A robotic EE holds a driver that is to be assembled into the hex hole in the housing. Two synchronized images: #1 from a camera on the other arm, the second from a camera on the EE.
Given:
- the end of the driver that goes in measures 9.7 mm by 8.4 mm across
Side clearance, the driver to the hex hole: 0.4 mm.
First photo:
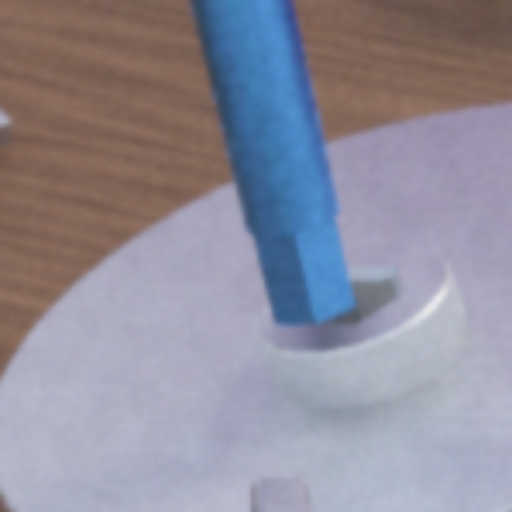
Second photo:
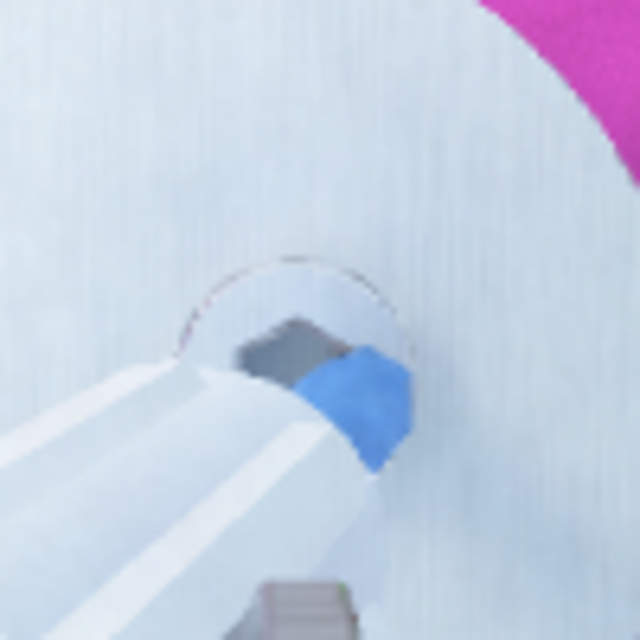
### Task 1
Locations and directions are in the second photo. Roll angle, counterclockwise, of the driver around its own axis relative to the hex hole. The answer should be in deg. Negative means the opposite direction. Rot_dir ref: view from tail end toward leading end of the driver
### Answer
1
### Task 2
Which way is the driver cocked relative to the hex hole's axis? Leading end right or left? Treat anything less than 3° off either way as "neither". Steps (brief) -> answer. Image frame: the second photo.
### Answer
Leading end at [367, 398]
50 mm back along its center line: [276, 485]
If it were straight, that would be at [398, 498]
The difference has a component of 121.3 px left
At about 14.13 px/mm, that's 121.3 / 14.13 = 8.6 mm
Its tail end leans asin(8.6 / 50) = 10° that way, so its leading end points right
=> right
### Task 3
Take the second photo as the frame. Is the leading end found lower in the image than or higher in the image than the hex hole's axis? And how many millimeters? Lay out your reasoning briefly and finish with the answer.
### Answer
Leading end at [367, 398], hex hole at [296, 386]
Gap along the axis ≈ 2.2 mm
Pushed straight in, it lands at [366, 395]
Its miss has a component of 9.0 px down in the image
Scale that way ≈ 11.3 px/mm
Offset = 9.0 / 11.3 = 0.8 mm
=> 0.8 mm lower
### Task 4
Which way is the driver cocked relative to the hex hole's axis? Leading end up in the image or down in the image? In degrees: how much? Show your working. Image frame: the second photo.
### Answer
Leading end at [367, 398]
50 mm back along its center line: [276, 485]
If it were straight, that would be at [398, 498]
The difference has a component of 11.5 px up in the image
At about 13.96 px/mm, that's 11.5 / 13.96 = 0.8 mm
Its tail end leans asin(0.8 / 50) = 1° that way, so its leading end points down in the image
=> 1° down
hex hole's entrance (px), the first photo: [351, 296]
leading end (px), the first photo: [314, 311]
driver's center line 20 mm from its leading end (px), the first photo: [270, 124]
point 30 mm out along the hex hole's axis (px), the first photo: [260, 37]
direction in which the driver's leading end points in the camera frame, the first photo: [0.22, 0.91, 0.34]
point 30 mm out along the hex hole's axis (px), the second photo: [304, 438]
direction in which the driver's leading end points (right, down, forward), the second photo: [0.16, -0.08, 0.98]
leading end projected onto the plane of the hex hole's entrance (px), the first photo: [321, 329]
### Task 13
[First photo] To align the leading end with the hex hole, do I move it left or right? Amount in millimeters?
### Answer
4.1 mm right
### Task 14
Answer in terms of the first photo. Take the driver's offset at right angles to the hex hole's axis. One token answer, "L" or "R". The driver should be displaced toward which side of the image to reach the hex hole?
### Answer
R
